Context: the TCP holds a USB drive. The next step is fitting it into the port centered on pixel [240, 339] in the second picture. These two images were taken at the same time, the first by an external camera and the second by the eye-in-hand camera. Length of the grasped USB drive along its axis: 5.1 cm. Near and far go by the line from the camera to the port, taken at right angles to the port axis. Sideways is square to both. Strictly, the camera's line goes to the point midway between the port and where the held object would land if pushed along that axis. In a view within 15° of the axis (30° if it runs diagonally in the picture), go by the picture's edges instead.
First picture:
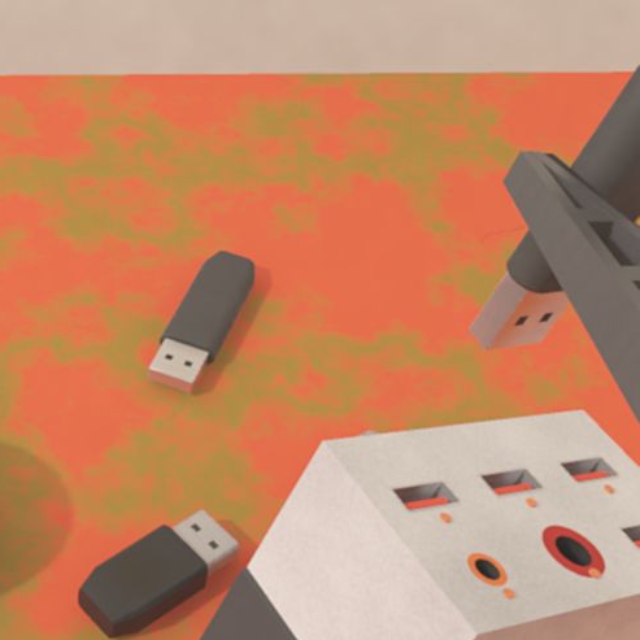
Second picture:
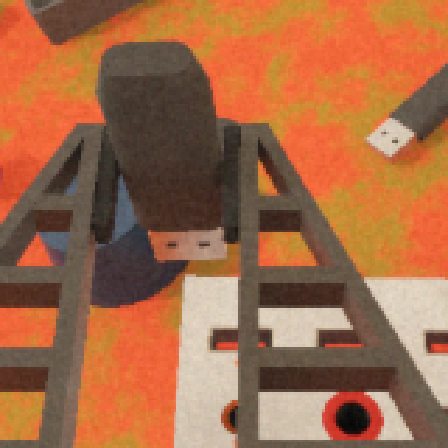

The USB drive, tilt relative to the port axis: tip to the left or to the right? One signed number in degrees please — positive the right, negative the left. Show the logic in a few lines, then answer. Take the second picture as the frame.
Tip at [192, 249]
50 mm back along its center line: [147, 62]
If it were straight, that would be at [172, 43]
The difference has a component of 25.8 px to the left
At about 7.82 px/mm, that's 25.8 / 7.82 = 3.3 mm
Its rear end leans asin(3.3 / 50) = 4° that way, so its tip points to the right
=> 4
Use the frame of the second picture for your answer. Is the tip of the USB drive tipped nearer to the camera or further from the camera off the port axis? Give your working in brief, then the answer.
If it were straight, the USB drive would be seen about 32° from end-on
It's seen about 29° from end-on
Its rear end leans 32 - 29 = 3° nearer to the camera, so its tip points further from the camera
=> further
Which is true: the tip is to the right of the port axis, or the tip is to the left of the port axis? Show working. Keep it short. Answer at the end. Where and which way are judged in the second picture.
Tip at [192, 249], port at [240, 339]
Gap along the axis ≈ 35.1 mm
Pushed straight in, it lands at [201, 341]
Its miss has a component of 39.6 px to the left
Scale that way ≈ 4.96 px/mm
Offset = 39.6 / 4.96 = 8.0 mm
=> left
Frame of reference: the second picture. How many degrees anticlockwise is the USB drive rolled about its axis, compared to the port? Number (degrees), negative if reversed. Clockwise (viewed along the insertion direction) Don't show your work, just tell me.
1
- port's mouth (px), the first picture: [425, 495]
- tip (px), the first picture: [504, 336]
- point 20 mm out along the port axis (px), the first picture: [486, 406]
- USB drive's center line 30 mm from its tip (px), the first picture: [618, 174]
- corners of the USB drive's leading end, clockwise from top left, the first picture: [466, 330], [522, 322], [540, 343], [485, 351]
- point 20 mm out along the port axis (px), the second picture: [239, 290]
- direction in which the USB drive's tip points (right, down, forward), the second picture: [0.06, 0.55, 0.83]
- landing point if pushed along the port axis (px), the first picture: [393, 503]
